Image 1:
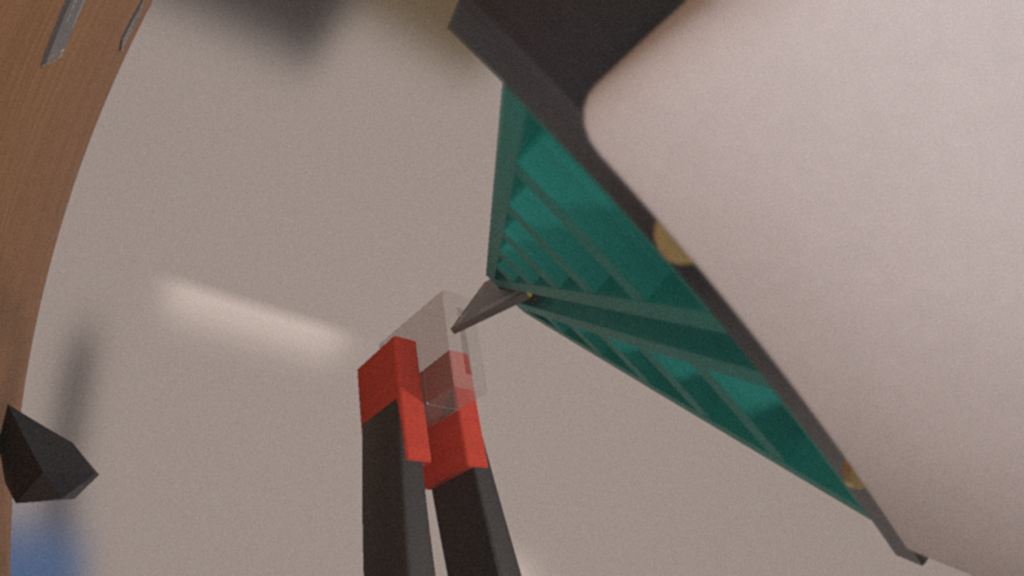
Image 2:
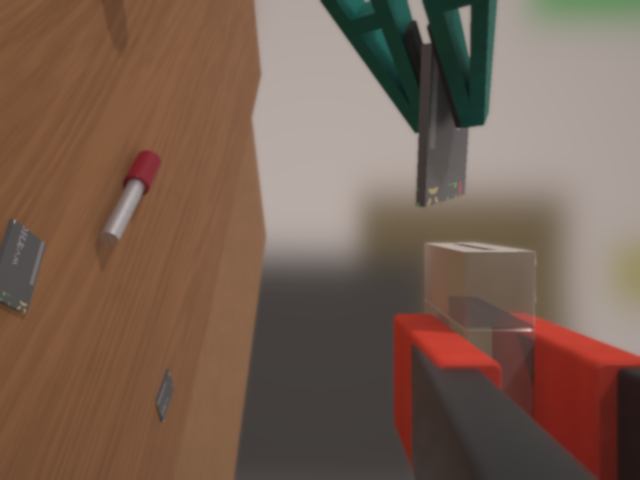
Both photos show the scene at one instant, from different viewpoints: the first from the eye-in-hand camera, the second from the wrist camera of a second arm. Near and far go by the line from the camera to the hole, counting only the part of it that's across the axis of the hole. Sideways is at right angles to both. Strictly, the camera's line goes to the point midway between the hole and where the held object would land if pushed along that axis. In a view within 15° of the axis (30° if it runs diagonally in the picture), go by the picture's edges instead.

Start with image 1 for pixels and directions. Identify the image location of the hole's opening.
(464, 340)
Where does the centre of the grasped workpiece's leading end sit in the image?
(469, 307)
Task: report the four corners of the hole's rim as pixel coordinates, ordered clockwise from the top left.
(456, 306), (462, 308), (472, 375), (465, 373)
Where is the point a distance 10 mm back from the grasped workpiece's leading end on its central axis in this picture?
(491, 296)
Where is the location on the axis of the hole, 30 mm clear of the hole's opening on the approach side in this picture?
(528, 293)
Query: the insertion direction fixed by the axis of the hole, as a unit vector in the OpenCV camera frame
[-0.66, 0.50, 0.56]
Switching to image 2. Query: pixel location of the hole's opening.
(471, 246)
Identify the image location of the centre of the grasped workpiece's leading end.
(442, 200)
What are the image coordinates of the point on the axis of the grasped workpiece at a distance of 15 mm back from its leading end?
(445, 132)
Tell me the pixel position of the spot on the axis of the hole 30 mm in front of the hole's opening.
(472, 107)
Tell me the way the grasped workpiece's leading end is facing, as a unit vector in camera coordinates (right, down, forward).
[0.01, 0.98, 0.22]
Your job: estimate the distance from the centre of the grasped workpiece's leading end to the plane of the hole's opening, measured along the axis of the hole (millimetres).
10.3
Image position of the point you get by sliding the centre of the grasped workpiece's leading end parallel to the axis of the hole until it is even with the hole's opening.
(441, 245)
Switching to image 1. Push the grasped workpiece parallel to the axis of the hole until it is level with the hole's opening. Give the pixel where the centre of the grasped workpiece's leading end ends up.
(449, 322)
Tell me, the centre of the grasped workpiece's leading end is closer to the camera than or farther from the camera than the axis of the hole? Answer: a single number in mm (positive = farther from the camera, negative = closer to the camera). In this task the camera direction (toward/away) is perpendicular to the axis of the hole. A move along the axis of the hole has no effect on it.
-0.6
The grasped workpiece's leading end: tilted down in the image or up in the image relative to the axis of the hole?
Up
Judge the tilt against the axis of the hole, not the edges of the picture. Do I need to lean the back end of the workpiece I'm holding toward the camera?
No.
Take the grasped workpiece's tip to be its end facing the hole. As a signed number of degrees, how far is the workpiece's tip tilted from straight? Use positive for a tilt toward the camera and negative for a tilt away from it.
-7°
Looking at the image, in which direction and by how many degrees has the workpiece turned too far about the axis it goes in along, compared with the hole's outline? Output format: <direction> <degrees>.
clockwise 35
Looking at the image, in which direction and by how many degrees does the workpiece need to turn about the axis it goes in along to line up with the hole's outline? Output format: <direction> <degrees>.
counterclockwise 35
